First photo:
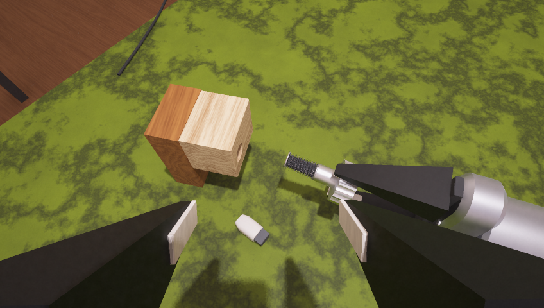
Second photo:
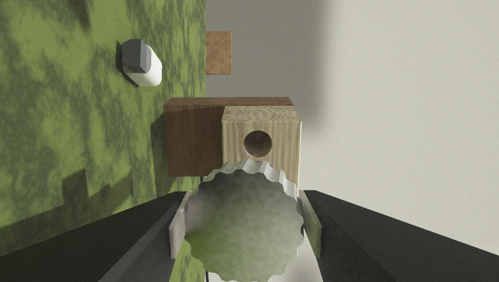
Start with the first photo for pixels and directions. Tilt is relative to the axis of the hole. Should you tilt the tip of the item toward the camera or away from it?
away

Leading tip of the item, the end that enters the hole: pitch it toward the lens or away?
Away

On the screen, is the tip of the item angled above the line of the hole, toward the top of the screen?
Yes

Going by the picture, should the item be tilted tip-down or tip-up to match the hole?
tip-down

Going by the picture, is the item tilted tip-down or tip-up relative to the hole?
tip-up

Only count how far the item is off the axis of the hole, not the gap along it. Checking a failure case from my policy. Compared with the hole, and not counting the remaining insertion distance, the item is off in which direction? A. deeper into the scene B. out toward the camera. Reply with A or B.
A

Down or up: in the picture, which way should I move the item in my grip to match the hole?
down
